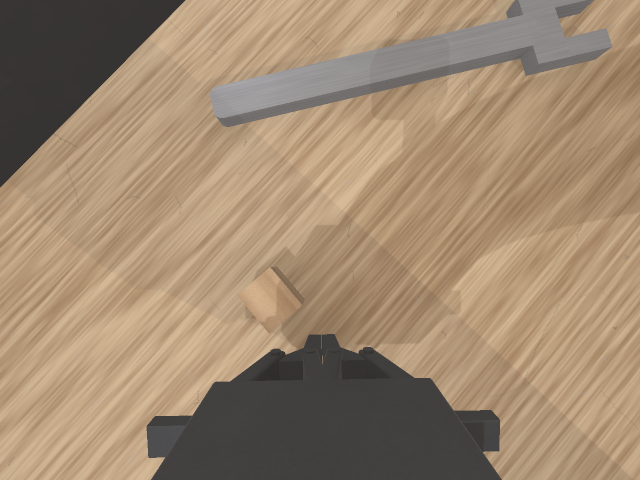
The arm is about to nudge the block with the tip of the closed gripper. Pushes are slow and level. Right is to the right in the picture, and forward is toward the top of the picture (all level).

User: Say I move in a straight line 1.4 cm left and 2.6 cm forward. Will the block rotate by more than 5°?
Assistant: Yes.

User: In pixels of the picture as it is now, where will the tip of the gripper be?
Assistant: (295, 300)
